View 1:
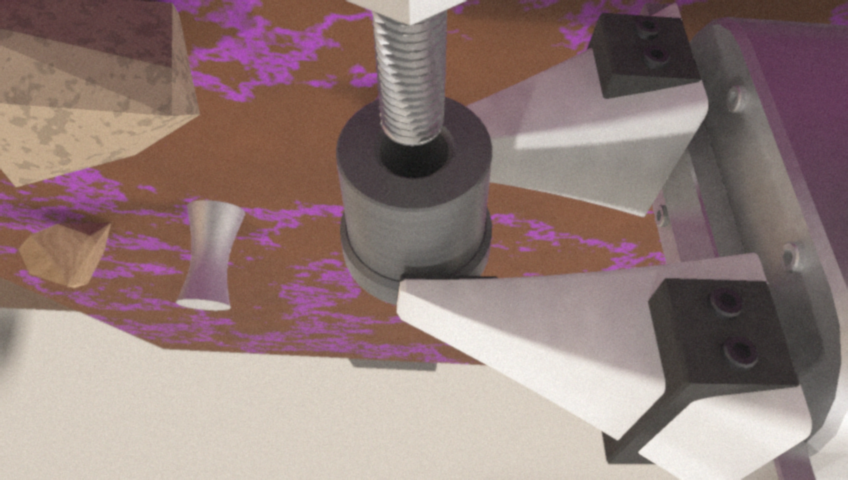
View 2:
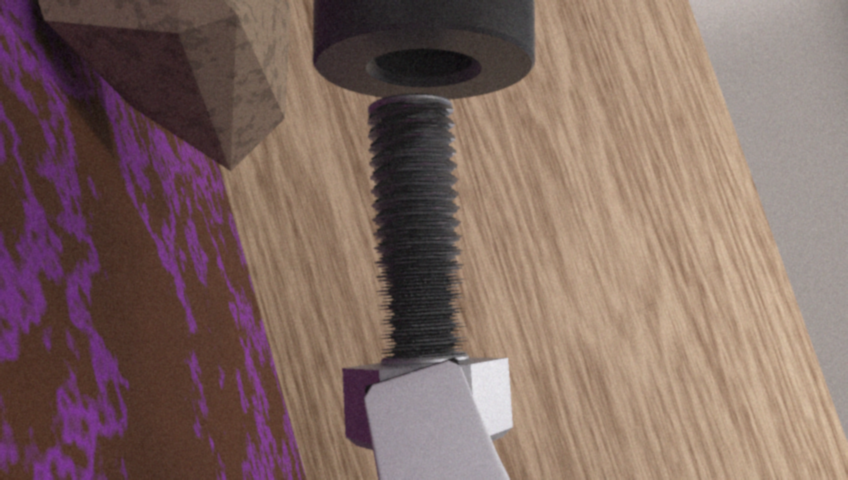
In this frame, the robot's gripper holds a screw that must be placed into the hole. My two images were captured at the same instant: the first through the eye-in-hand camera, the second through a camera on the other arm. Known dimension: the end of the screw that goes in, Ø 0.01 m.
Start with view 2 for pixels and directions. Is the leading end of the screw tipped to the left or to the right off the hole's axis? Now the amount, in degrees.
Left, 3°

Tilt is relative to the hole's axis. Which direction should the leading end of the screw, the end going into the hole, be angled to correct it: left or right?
right

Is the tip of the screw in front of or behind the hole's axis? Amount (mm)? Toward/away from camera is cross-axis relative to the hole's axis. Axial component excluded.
Behind, 0.2 mm
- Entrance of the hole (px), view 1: [414, 146]
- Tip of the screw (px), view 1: [412, 121]
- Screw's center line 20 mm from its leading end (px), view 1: [409, 25]
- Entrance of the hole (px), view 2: [424, 69]
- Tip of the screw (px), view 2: [409, 105]
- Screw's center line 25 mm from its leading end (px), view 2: [422, 328]
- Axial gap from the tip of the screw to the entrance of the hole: 4.1 mm
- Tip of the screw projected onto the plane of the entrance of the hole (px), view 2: [409, 69]
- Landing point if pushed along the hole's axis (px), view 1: [412, 139]
